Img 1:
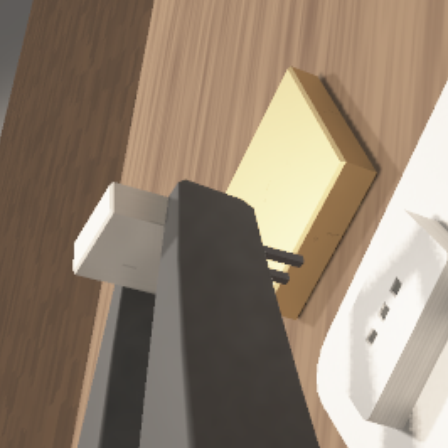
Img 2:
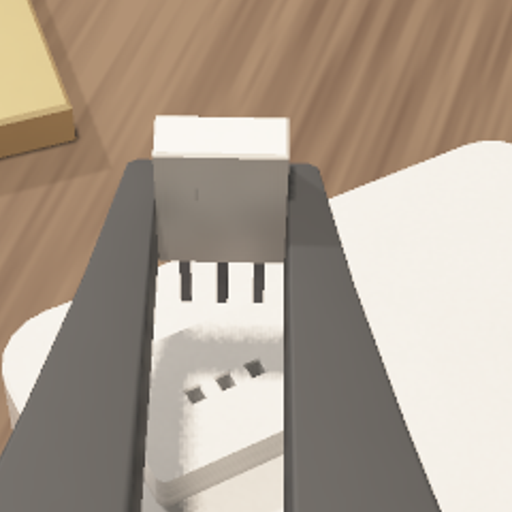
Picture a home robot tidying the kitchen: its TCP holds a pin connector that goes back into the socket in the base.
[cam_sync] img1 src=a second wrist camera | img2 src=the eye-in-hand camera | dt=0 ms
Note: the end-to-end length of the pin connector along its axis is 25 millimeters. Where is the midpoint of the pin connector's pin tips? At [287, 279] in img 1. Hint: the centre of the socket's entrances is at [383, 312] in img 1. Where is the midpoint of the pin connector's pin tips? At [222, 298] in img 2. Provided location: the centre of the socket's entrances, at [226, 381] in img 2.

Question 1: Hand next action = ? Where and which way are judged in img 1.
Swing the pin connector's rear end 3° up in the image, pivoting on its tip. Roll it 29° counterclockwise, as seen from its rear end. Move the pin connector 1.0 mm closer to the camera. Then push it straight in.
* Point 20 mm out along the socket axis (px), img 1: [237, 266]
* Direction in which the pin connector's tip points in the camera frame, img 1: [0.90, 0.25, 0.36]
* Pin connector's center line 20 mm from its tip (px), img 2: [221, 171]
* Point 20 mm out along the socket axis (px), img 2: [227, 261]
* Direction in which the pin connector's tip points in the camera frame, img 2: [-0.01, 0.62, 0.78]
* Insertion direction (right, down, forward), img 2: [-0.02, 0.66, 0.75]
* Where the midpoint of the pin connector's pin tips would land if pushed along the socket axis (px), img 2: [221, 373]
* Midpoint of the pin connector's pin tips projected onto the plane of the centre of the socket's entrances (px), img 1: [380, 308]
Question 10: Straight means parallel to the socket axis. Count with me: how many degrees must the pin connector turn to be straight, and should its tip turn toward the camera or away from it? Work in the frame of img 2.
3 degrees, toward the camera.
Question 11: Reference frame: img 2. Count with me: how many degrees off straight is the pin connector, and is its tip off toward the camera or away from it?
3 degrees, away from the camera.
